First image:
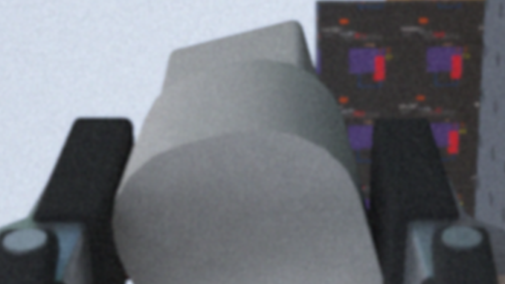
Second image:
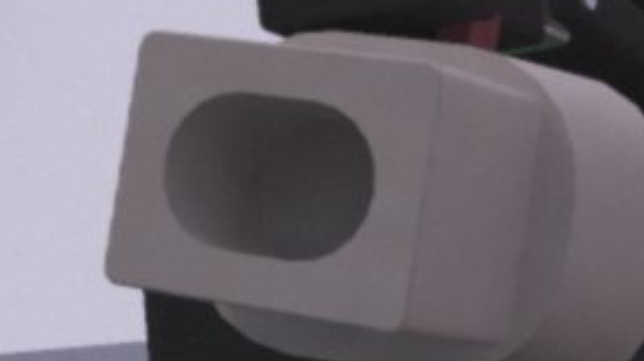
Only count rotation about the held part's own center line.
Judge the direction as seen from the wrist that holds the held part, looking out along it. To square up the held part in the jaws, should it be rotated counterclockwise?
No

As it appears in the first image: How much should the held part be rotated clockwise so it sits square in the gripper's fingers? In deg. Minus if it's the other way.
16

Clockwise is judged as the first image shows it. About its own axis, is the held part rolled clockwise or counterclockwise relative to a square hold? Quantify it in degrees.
16 degrees counterclockwise
